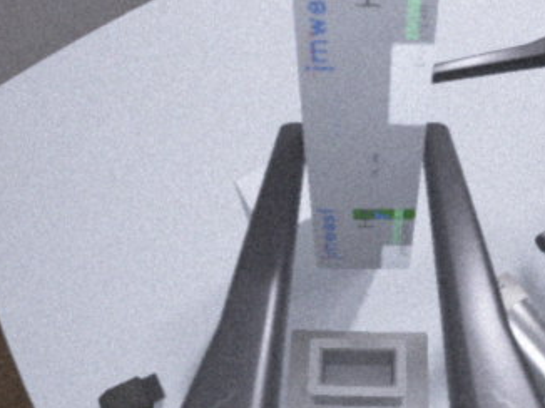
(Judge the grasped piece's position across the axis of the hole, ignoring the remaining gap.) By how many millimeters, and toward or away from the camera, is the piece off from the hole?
11.0 mm away from the camera.
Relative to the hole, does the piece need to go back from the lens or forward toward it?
Forward toward the lens, 11.0 mm.
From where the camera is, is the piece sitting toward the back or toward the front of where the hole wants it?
back
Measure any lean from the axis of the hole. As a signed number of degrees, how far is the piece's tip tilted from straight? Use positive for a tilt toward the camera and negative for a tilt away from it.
+10°
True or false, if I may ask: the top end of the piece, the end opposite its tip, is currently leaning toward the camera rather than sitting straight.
False
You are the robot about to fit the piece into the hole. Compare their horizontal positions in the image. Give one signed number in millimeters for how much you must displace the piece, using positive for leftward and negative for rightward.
+2.7 mm
